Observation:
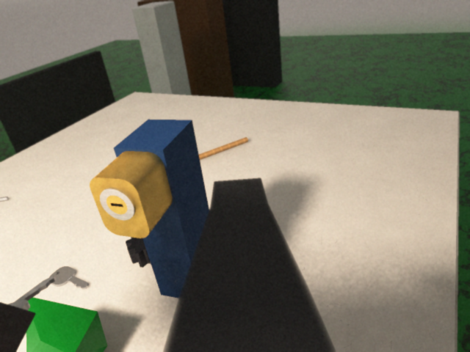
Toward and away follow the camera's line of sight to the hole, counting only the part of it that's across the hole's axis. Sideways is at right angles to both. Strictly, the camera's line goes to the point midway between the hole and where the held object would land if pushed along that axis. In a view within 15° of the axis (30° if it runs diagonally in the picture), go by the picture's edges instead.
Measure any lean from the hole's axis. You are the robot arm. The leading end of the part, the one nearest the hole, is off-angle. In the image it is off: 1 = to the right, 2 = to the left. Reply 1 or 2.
1

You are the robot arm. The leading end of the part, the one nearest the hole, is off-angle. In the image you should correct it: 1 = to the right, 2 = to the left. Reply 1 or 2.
2

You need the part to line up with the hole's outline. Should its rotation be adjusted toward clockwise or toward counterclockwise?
It should be adjusted toward clockwise.

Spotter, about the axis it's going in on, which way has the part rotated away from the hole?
Counterclockwise

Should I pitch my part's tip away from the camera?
No.

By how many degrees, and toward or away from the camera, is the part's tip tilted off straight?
15.3 degrees, away from the camera.

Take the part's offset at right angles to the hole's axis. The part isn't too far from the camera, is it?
Yes, it is.

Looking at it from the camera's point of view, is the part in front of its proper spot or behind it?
behind
